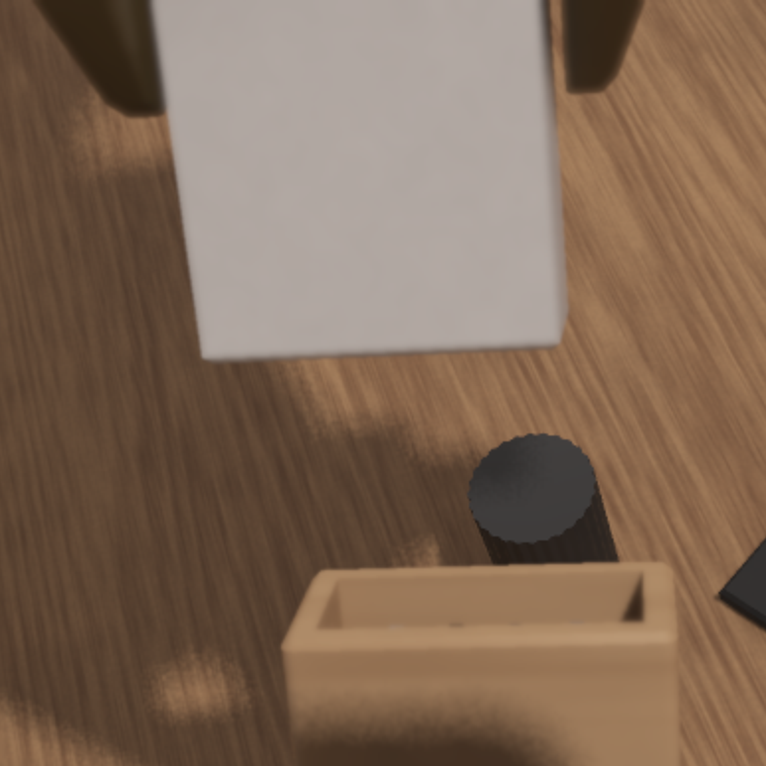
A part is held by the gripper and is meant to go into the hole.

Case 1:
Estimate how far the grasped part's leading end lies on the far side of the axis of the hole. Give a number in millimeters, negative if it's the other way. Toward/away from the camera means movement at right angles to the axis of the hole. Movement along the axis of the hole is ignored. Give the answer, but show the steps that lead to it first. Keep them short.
Leading end at (390, 341), hole at (484, 599)
Gap along the axis ≈ 14.5 mm
Pushed straight in, it lands at (416, 645)
Its miss has a component of 40.2 px toward the camera
Scale that way ≈ 8.76 px/mm
Offset = 40.2 / 8.76 = 4.6 mm
Answer: -4.6
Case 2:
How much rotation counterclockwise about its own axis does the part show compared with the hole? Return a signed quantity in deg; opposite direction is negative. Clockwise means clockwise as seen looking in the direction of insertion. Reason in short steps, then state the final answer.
Across its leading end, its midline runs from (221, 348) to (564, 333)
Matched to the hole, that would run from (220, 349) to (564, 332)
So it's rolled about 2° clockwise
Answer: -2
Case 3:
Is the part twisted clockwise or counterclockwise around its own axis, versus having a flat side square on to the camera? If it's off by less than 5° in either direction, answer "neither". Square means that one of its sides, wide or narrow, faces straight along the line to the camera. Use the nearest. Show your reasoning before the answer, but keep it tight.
Across its leading end, its midline runs from (221, 348) to (564, 333)
Square to the camera, that would run from (215, 357) to (563, 325)
So it's rolled about 11° clockwise
Answer: clockwise
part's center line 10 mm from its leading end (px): (367, 104)
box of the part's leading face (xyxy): [203, 318, 568, 365]
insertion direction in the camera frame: [0.05, 0.94, 0.34]
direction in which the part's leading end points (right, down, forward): [0.07, 0.94, 0.34]
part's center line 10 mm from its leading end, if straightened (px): (370, 103)
